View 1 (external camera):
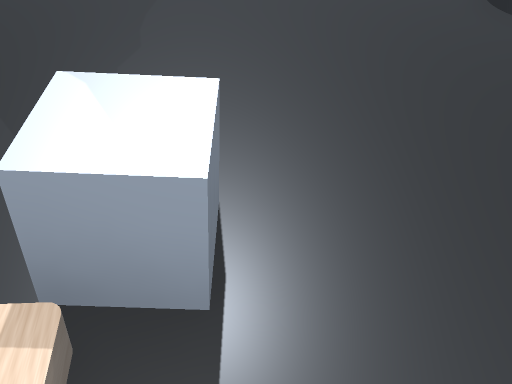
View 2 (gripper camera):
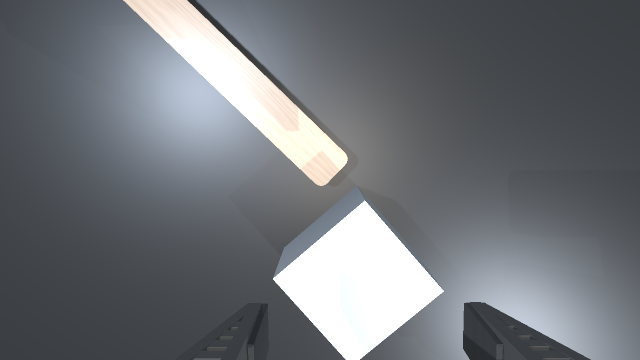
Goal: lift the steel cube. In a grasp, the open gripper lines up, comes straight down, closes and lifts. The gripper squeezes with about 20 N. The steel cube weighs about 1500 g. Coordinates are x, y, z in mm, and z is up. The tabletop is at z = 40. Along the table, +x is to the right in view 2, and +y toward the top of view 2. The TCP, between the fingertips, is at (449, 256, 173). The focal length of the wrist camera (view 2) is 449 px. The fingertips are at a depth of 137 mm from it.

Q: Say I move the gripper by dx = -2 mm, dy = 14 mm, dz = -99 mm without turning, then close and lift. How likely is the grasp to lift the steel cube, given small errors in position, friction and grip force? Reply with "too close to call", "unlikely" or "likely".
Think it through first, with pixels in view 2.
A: Open fingertips: (289, 217) and (403, 216)
Their height above the table: 34 mm
Way in: clear.
The fingers overlap it by 23 mm from their tips.
They meet a corner or a slope.
That's too steep for friction to hold.
Answer: unlikely

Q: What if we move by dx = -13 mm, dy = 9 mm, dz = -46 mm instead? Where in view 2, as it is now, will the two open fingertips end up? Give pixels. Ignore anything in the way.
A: (252, 256) and (398, 255)

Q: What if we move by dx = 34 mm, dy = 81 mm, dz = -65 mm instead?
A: (364, 78) and (503, 76)
